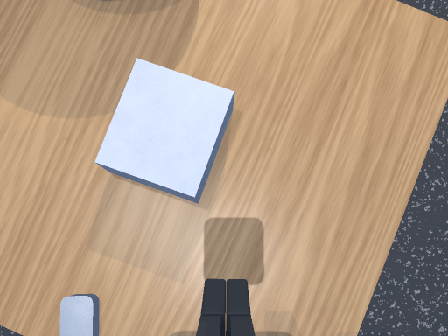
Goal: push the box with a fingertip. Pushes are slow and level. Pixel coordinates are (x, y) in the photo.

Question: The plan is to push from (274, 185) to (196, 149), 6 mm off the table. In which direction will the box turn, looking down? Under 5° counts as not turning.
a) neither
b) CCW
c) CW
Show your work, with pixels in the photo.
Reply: In the photo, it goes mostly left.
The center of mass is at (168, 133). Projected to the push's height, it's at (170, 137).
The push's line passes through the center of mass.
Pushing left, through the center of mass, slides it with almost no turn.
Answer: a
